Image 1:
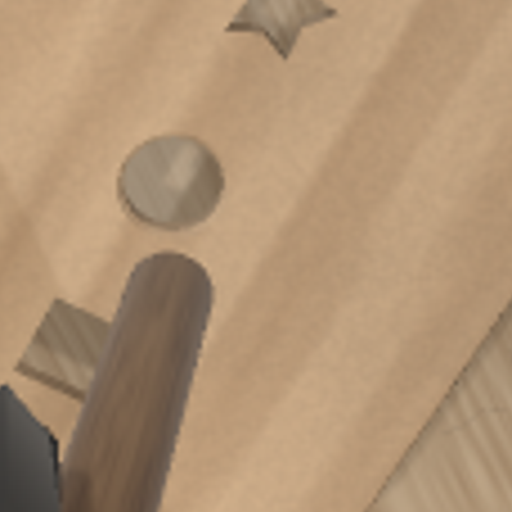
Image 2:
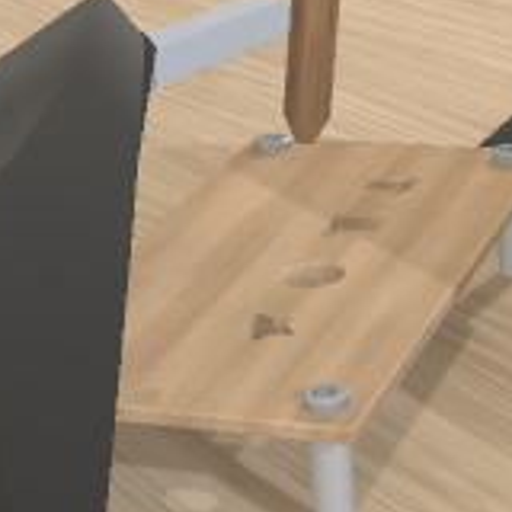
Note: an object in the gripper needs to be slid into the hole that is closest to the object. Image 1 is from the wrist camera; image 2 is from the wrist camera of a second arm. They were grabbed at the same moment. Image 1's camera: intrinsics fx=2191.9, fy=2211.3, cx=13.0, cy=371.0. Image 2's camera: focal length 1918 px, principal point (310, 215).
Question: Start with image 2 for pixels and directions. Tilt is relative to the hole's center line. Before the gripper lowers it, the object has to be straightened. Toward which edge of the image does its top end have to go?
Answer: Left
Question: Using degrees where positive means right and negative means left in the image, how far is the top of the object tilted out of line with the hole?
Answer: 8°
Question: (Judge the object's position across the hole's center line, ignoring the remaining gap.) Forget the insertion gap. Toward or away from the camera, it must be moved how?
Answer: Away from the camera
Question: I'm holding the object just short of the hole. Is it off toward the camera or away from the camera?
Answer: It's off toward the camera.
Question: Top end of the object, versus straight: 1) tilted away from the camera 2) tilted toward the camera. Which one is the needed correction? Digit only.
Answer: 1
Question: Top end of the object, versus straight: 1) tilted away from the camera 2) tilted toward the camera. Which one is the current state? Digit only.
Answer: 2
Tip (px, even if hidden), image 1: (175, 274)
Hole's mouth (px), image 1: (173, 186)
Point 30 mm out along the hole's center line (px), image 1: (182, 357)
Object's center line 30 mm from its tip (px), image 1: (121, 447)
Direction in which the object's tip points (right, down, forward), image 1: [0.18, -0.40, 0.90]
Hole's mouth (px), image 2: (312, 274)
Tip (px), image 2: (305, 140)
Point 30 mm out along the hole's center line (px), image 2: (295, 69)
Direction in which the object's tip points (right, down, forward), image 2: [-0.07, 0.91, 0.42]
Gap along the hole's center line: 20.5 mm
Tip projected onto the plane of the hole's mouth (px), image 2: (316, 279)
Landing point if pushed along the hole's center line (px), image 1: (170, 165)
